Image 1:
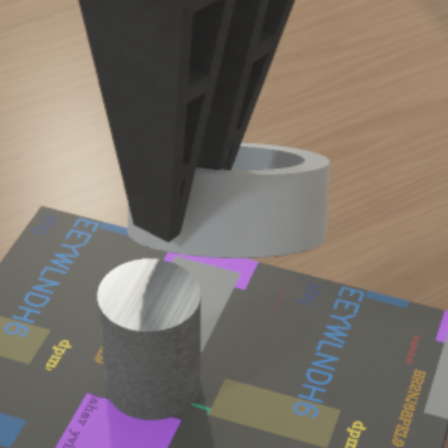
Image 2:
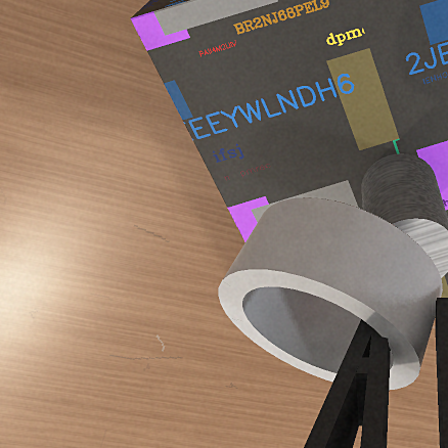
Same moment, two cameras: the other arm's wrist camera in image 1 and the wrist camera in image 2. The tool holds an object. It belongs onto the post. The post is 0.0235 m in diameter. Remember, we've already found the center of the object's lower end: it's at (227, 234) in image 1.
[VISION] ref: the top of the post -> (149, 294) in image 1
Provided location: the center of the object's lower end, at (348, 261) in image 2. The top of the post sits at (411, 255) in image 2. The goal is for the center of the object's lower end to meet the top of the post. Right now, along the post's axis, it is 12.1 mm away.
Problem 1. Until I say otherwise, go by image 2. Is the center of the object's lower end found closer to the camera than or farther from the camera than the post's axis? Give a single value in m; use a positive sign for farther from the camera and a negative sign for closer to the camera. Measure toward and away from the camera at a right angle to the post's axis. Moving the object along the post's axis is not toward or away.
-0.0113
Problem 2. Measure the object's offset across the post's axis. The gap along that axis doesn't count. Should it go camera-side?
No.
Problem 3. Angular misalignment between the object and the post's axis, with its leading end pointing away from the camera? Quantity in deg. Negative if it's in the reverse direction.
-16
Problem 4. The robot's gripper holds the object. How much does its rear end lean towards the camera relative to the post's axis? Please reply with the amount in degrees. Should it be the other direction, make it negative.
-16
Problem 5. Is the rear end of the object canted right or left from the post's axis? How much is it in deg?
left, 25 deg
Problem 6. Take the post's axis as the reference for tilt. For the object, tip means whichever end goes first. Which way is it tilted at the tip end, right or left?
right
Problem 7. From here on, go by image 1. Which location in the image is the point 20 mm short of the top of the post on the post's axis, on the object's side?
(146, 229)
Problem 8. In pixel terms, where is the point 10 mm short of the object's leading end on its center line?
(228, 191)
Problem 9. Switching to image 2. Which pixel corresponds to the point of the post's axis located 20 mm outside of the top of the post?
(422, 314)
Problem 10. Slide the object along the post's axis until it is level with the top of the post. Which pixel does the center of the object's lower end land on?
(347, 228)
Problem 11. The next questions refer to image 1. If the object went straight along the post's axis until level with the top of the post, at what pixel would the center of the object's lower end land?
(226, 272)
